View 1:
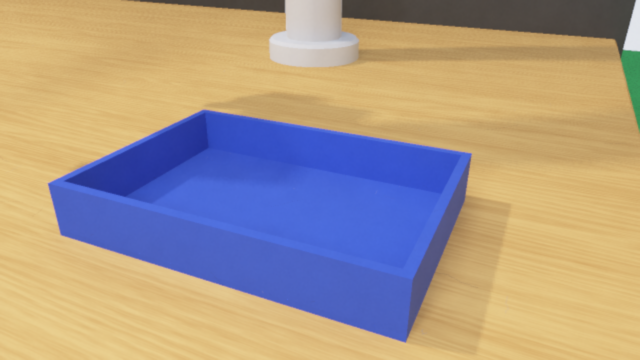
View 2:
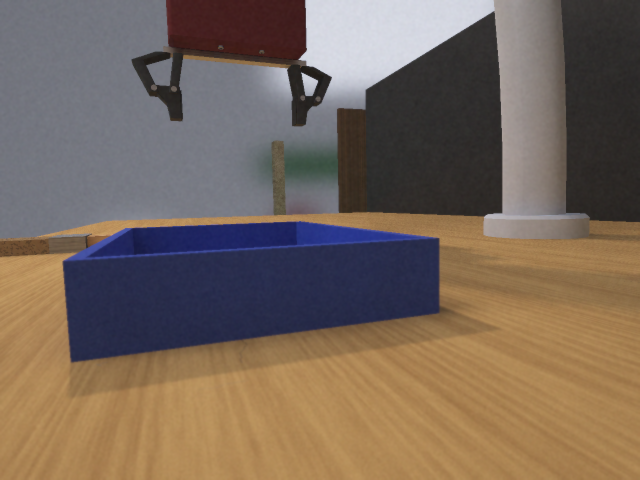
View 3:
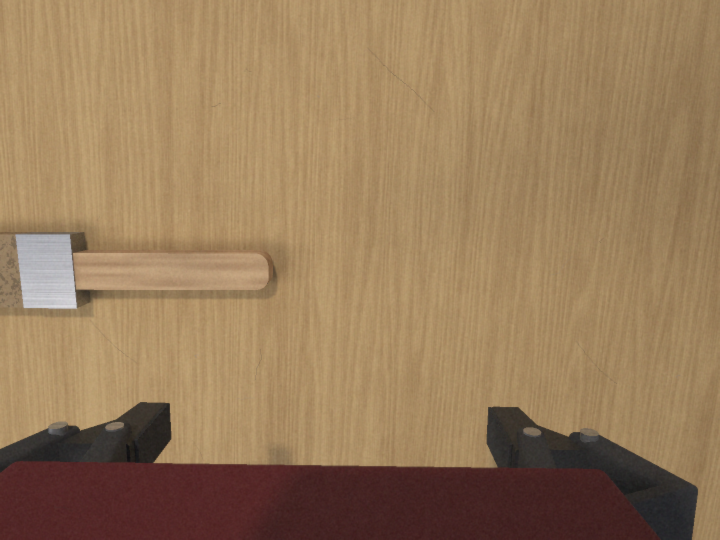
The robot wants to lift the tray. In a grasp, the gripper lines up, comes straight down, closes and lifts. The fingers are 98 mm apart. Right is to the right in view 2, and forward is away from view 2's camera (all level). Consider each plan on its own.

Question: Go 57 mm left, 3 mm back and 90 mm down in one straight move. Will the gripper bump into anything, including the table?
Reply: No

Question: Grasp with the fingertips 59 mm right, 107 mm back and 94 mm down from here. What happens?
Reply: A finger hits the tray on the way in.

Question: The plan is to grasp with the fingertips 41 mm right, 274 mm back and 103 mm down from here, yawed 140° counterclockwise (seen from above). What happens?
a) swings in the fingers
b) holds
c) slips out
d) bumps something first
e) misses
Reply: c

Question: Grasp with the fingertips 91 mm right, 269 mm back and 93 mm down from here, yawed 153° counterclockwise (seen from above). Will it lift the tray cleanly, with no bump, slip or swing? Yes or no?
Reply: No

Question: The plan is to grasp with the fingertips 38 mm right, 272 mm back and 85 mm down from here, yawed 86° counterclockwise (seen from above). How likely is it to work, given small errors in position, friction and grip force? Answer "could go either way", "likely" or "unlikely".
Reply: could go either way

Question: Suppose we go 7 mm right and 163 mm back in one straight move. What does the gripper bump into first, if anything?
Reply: Nothing

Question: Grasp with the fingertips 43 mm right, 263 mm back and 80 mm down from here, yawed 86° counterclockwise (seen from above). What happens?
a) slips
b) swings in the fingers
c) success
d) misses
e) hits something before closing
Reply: d

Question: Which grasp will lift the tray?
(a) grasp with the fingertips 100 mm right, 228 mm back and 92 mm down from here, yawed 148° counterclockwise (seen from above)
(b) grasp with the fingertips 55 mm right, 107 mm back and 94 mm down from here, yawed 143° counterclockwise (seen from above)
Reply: (a)

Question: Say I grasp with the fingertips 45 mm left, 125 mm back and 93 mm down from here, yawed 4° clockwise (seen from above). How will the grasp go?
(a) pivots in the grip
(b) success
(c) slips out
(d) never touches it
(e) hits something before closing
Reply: d

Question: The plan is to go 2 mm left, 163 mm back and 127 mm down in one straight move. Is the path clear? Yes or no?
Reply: No
